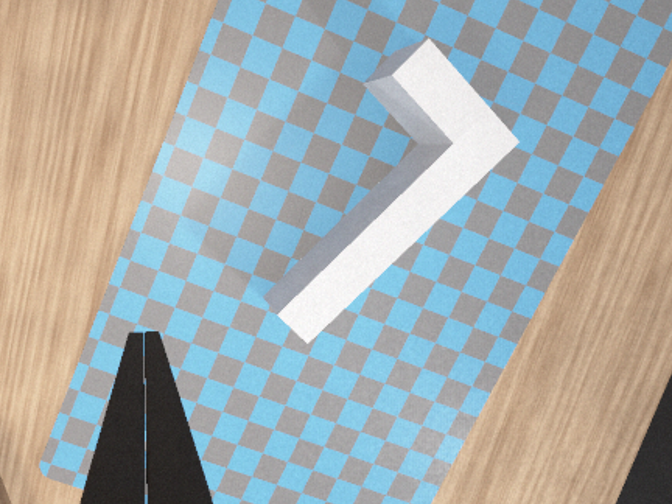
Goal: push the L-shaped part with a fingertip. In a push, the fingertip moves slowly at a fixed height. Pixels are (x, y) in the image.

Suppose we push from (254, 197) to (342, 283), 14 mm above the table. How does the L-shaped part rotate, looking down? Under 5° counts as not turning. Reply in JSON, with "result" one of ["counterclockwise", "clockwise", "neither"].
{"result": "counterclockwise"}
